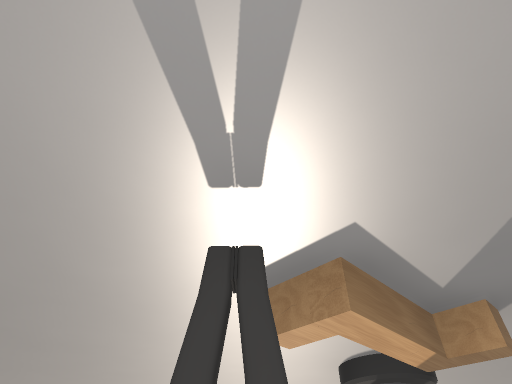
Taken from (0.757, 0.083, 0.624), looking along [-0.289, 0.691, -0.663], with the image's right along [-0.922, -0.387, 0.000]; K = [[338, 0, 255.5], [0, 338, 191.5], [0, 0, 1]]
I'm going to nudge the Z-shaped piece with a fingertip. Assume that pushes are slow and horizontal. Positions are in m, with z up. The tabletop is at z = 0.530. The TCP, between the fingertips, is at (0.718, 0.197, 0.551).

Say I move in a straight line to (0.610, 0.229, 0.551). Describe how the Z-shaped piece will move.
It slides, and turns clockwise by about 10° (seen from above).

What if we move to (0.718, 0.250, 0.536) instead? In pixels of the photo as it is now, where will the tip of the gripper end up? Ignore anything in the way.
(203, 277)

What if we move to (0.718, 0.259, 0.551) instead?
(196, 309)

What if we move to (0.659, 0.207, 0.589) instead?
(359, 375)

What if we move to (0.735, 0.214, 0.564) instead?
(182, 292)

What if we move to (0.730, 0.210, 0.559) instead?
(197, 278)

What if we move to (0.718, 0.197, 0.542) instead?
(236, 234)
